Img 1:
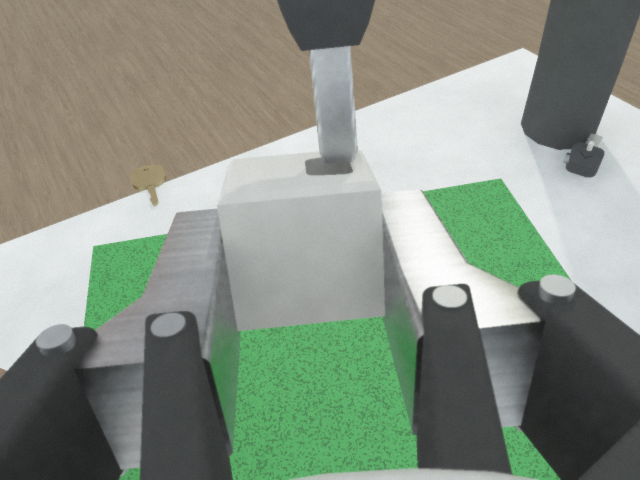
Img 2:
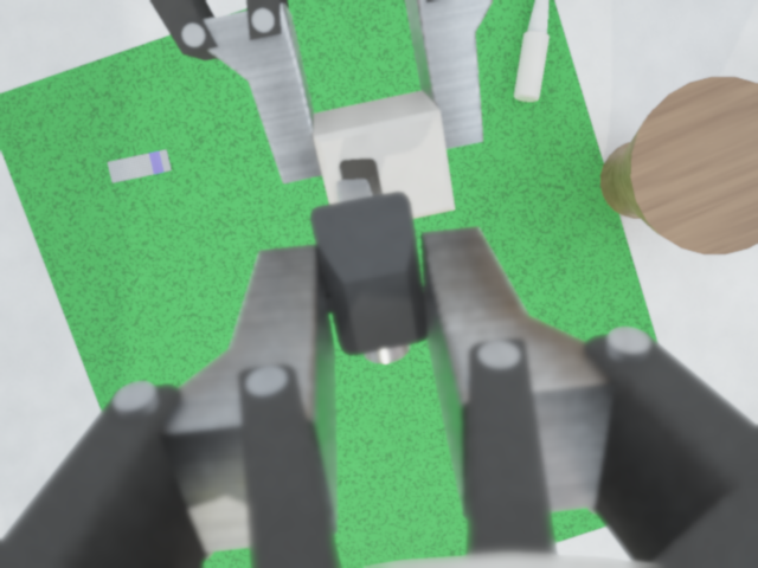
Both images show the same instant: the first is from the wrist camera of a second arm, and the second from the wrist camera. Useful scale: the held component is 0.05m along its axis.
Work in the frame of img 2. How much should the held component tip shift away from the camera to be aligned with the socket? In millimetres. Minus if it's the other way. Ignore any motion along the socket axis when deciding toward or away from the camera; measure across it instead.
-3
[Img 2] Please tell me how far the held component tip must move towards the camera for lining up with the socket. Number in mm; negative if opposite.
3
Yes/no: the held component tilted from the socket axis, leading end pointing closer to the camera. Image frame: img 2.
Yes
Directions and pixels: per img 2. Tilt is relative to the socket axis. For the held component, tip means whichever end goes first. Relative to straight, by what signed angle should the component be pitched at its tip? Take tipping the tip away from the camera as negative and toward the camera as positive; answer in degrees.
-4°
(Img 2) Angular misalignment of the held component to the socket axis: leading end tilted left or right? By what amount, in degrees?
Left, 1°
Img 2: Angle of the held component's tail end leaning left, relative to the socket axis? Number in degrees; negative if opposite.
-1
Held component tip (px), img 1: (338, 157)
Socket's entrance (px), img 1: (327, 165)
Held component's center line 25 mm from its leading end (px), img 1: (326, 19)
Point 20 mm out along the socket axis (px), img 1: (320, 55)
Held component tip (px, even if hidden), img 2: (354, 197)
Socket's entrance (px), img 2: (361, 183)
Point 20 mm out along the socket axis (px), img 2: (368, 212)
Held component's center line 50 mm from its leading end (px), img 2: (381, 314)
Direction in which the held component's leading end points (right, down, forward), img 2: [-0.13, -0.48, 0.87]
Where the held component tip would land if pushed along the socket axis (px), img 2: (354, 196)
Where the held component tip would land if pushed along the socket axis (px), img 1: (338, 160)
